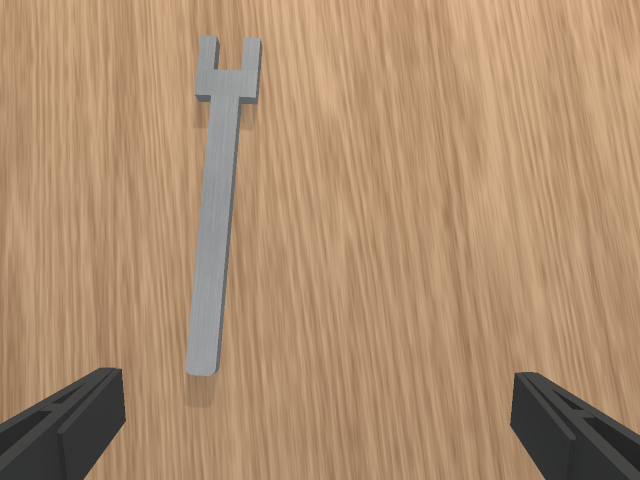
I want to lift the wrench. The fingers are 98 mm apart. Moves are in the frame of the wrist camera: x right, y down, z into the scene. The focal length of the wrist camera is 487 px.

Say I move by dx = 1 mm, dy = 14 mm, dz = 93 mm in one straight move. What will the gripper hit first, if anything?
The wrench

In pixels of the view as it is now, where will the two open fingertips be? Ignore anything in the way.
[210, 360] and [431, 362]

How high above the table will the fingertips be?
1 mm

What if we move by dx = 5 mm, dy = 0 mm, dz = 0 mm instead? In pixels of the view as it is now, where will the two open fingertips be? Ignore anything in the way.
[143, 393] and [530, 398]

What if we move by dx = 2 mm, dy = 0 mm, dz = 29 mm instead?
[167, 365] and [481, 368]
